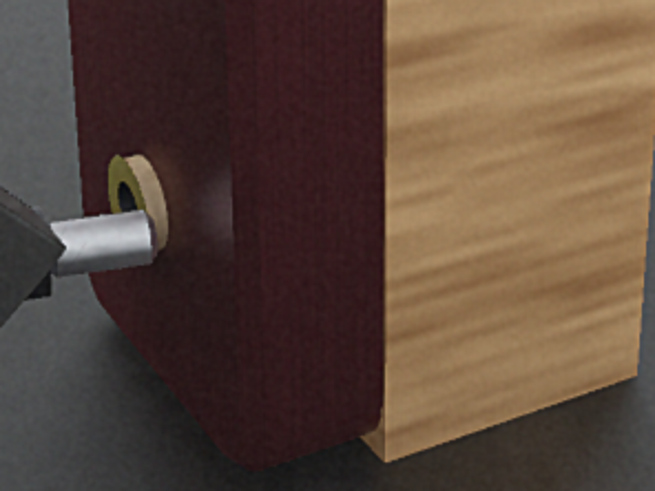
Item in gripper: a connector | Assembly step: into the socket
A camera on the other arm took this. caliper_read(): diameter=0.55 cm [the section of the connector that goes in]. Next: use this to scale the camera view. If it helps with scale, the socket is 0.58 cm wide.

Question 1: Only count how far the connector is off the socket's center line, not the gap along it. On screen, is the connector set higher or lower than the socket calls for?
lower

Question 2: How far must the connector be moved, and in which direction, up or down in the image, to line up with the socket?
3.5 mm up

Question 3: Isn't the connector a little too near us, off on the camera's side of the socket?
Yes

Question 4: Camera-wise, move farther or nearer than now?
Farther

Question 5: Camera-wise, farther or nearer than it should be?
Nearer

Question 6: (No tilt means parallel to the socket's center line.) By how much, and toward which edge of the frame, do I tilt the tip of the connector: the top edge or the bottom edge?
6.3° toward the top edge

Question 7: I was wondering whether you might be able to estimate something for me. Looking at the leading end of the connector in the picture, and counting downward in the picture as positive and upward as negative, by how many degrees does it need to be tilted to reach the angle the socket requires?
-6.3°

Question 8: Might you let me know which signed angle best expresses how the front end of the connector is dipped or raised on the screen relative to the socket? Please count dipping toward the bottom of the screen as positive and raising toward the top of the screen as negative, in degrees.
+6.3°

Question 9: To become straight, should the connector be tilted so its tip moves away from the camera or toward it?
It should be tilted so its tip moves away from the camera.
